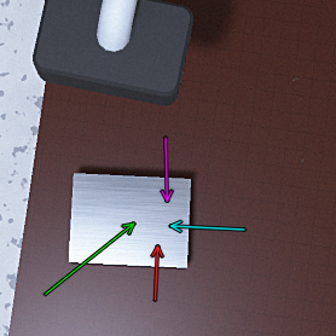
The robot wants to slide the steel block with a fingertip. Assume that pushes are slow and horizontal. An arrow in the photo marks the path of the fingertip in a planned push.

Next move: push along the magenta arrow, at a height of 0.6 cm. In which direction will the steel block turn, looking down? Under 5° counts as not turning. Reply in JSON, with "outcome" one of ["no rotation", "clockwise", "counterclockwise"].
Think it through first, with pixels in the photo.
The push goes from [165, 137] to [167, 200].
In the photo, it goes mostly down.
The center of mass is at [130, 222].
The push's line passes right of the center of mass.
Pushing down, right of the center of mass, turns it clockwise.
Answer: {"outcome": "clockwise"}
